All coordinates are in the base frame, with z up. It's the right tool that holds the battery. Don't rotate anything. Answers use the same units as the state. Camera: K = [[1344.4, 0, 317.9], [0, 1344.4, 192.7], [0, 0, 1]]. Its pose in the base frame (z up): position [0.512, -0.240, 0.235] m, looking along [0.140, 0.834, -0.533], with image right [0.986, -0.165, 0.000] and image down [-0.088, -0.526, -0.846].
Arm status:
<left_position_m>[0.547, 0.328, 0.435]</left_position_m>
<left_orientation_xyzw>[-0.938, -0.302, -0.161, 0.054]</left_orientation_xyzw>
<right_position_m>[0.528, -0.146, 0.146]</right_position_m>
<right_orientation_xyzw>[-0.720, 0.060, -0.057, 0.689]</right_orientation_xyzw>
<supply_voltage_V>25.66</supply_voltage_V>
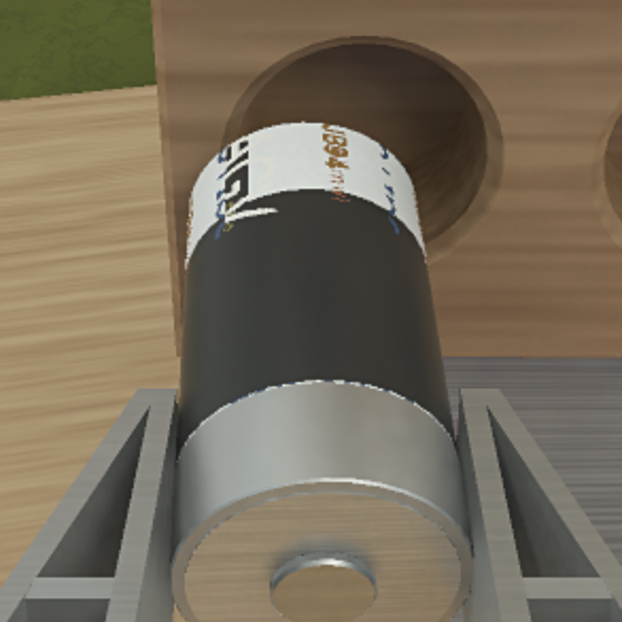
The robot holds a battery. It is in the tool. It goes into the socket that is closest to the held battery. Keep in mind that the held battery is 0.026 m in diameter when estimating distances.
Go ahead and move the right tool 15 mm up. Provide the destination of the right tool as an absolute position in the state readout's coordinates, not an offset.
[0.528, -0.146, 0.161]
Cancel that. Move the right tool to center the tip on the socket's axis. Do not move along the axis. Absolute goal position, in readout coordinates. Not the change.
[0.535, -0.147, 0.152]
